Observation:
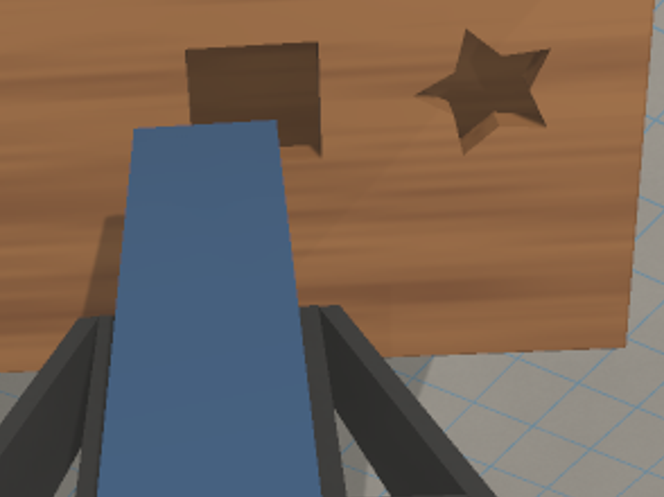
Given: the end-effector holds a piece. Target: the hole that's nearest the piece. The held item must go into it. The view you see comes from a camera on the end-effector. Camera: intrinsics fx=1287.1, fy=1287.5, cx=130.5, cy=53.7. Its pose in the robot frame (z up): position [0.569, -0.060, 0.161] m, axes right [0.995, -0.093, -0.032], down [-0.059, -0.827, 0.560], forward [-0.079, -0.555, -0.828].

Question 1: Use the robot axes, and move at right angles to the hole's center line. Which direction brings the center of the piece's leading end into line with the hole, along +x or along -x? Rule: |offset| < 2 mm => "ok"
+x

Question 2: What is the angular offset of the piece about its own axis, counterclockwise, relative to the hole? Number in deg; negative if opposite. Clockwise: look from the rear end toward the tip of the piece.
0

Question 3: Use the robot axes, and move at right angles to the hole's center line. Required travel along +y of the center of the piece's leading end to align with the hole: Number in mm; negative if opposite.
2.0

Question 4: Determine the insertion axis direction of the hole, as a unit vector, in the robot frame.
[0.00, -0.17, -0.98]

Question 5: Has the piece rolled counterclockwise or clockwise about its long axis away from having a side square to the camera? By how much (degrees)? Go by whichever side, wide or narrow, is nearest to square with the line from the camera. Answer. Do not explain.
3 degrees counterclockwise

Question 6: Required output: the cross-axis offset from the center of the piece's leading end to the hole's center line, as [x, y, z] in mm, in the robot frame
[5.0, 2.0, -0.4]

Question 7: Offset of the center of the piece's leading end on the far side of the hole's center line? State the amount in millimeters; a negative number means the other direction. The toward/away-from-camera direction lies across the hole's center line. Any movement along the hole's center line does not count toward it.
2.1

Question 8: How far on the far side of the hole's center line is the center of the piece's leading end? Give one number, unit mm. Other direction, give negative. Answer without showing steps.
2.1

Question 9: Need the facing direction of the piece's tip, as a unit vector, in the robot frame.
[0.00, -0.17, -0.98]
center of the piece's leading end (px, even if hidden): (209, 183)
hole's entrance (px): (254, 105)
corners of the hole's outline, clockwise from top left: (184, 49), (318, 41), (321, 159), (193, 165)
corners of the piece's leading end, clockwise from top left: (140, 130), (270, 122), (276, 234), (151, 241)
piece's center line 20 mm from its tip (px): (211, 303)

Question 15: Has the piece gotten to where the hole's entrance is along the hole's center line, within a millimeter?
no
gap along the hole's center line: 12.5 mm
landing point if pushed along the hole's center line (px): (208, 124)
